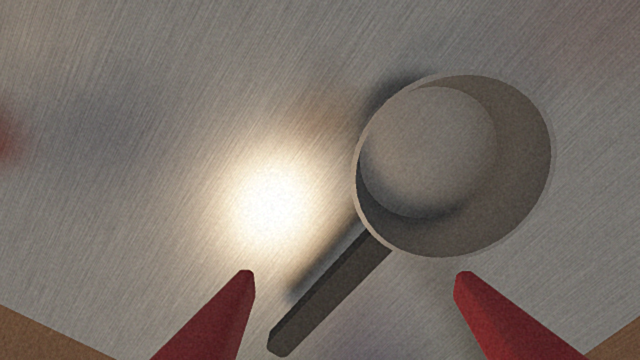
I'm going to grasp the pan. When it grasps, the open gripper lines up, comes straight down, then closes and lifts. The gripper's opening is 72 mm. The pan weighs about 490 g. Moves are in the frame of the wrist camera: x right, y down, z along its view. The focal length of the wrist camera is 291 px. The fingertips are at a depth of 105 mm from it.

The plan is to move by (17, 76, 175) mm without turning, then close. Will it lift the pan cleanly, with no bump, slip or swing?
No
